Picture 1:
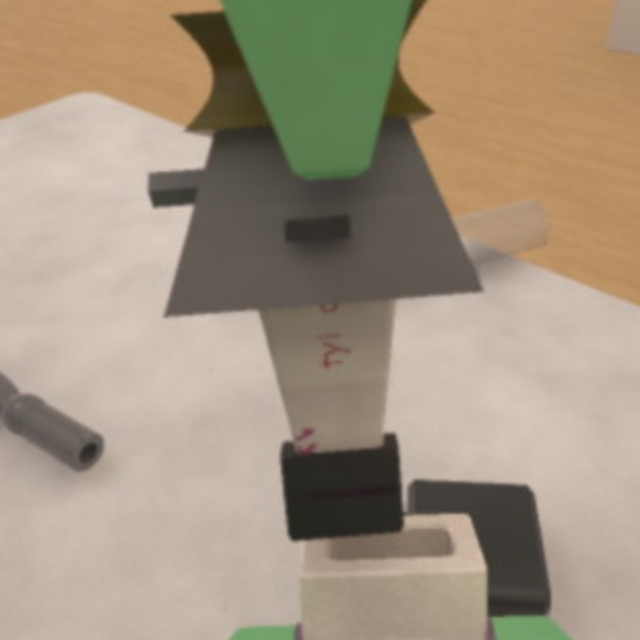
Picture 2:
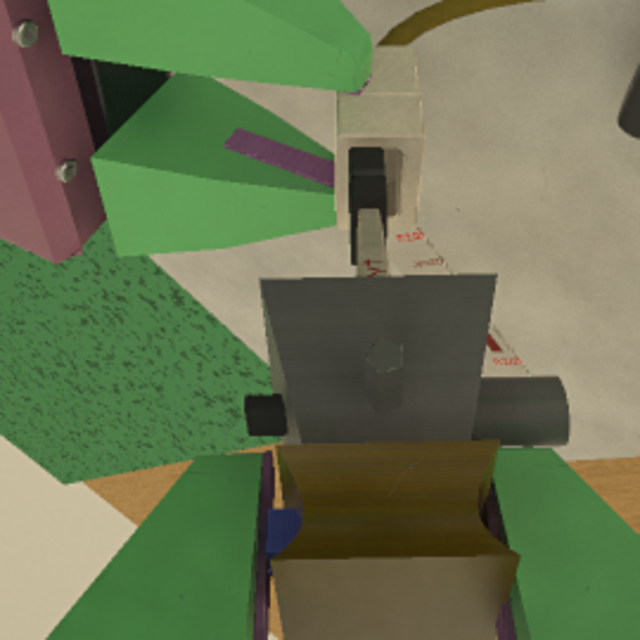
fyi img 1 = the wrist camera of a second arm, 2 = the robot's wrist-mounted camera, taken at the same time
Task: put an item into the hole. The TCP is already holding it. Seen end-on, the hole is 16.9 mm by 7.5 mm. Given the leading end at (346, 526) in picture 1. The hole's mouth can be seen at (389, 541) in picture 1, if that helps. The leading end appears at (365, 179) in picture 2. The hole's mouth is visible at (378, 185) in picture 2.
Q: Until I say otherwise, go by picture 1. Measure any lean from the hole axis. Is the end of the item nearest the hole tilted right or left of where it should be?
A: right
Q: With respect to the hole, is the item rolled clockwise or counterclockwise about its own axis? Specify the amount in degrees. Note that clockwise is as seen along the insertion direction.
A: Counterclockwise, 1.6°
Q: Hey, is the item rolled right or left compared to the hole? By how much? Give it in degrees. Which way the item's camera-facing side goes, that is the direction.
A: Right, 1.6°
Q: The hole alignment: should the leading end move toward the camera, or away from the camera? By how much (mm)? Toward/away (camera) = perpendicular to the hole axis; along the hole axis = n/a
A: Away, 3 mm
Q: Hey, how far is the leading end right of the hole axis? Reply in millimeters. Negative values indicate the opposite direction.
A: -6
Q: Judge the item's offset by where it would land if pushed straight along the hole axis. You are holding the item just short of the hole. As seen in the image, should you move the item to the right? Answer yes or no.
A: Yes
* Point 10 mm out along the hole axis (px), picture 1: (387, 472)
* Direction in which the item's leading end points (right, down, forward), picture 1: [0.07, 0.98, 0.20]
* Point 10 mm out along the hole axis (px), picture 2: (382, 232)
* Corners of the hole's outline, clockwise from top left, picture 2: (358, 150), (404, 150), (398, 218), (355, 218)
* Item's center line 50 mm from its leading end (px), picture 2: (385, 495)
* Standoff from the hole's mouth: 4 mm
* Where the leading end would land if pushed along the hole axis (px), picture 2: (364, 162)
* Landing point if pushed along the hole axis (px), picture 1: (347, 553)
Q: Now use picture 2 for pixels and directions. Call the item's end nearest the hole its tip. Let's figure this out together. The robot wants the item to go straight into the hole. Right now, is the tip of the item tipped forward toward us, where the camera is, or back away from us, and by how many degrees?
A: Back away from us, 2.1 degrees.
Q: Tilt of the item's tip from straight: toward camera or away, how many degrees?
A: Away, 2.1°
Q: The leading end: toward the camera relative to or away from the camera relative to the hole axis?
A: Toward
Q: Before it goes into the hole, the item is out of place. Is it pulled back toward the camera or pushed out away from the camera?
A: Pulled back
